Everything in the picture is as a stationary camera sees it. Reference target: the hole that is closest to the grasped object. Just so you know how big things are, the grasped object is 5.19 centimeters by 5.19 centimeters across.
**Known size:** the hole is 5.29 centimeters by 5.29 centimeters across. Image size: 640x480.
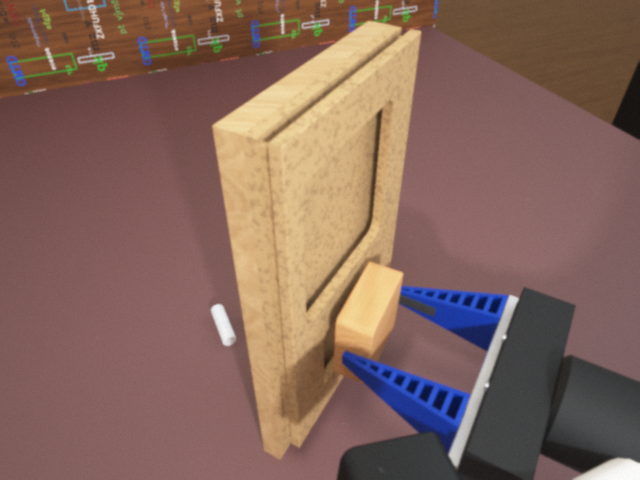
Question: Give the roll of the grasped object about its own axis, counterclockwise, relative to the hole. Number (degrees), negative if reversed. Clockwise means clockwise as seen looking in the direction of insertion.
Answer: 1
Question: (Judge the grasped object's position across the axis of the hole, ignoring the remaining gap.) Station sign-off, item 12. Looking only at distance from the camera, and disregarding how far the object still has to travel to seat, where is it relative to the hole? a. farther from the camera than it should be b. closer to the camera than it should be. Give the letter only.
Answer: b
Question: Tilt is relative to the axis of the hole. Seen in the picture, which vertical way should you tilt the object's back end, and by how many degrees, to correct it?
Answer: Down, 3°
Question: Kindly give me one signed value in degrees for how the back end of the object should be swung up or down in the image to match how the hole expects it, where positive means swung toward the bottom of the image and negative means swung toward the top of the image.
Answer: +3°
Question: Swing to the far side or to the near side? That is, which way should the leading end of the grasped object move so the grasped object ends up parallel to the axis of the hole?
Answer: far side
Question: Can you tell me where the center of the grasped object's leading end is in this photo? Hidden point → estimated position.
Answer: (351, 316)
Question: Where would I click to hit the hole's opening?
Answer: (344, 331)
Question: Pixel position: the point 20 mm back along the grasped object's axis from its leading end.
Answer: (382, 328)
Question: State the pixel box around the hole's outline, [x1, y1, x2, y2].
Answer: [323, 276, 364, 386]
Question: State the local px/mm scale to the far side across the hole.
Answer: 0.4
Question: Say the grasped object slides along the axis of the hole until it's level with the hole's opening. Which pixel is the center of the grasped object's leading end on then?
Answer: (343, 313)
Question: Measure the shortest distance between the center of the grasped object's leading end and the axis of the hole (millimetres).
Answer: 20.6 mm
